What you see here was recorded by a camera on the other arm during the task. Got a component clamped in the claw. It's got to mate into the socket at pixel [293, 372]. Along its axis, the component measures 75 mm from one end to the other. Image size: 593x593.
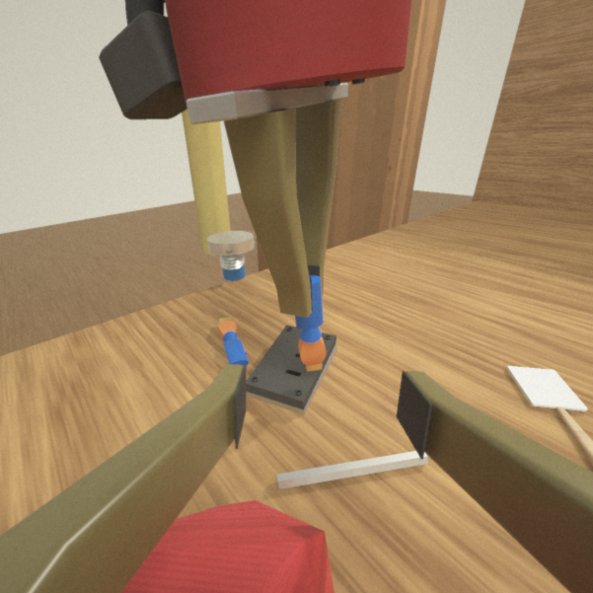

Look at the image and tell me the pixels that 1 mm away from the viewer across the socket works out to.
1.0
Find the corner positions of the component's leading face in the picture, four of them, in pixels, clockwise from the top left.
(305, 367), (320, 364), (321, 369), (306, 371)
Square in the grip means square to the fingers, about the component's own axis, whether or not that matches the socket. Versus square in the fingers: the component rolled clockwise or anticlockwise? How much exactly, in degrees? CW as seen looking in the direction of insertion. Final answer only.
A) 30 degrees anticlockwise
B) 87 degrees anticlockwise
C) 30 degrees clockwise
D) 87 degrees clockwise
A
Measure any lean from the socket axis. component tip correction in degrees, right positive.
-4
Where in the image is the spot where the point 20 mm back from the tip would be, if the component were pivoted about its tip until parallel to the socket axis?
(313, 345)
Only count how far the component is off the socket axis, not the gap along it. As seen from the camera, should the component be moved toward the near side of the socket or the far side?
far
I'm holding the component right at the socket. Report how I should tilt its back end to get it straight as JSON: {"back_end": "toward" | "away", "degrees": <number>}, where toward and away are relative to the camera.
{"back_end": "away", "degrees": 11}
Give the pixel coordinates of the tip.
(313, 368)
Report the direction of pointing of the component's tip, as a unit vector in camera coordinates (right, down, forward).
[0.17, 0.69, 0.70]
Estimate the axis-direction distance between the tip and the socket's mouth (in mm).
11.3
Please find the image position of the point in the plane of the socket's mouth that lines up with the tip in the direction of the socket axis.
(313, 380)
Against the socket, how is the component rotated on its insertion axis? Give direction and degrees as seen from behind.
Anticlockwise 30°
